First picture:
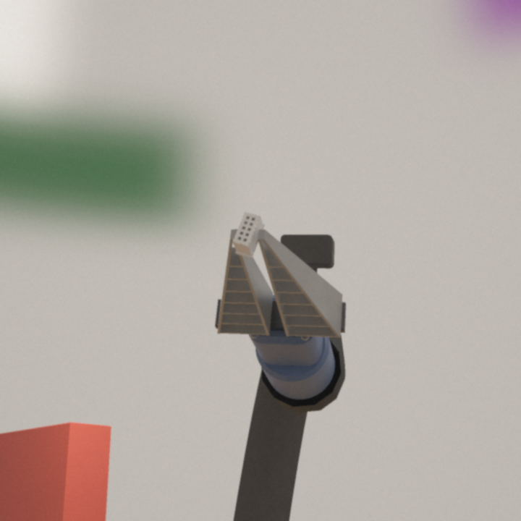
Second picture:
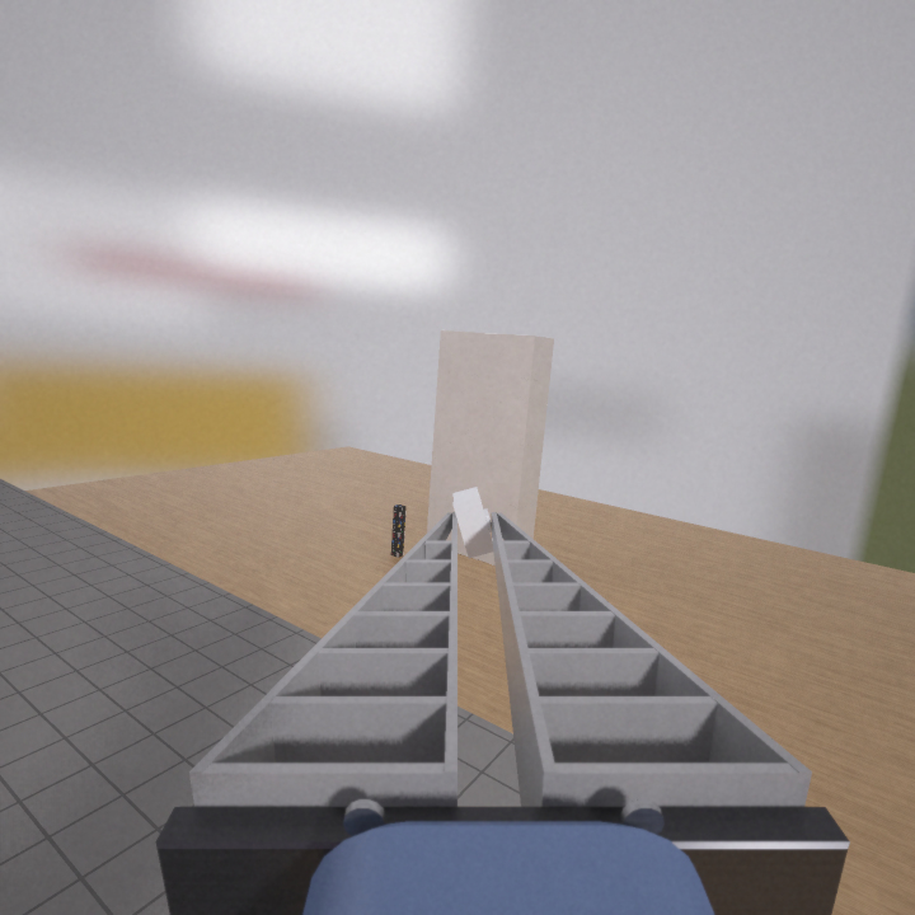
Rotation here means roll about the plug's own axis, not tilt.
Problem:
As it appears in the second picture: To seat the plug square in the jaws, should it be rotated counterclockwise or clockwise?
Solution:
clockwise

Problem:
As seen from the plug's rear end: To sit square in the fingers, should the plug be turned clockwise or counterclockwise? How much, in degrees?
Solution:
clockwise, 15 degrees
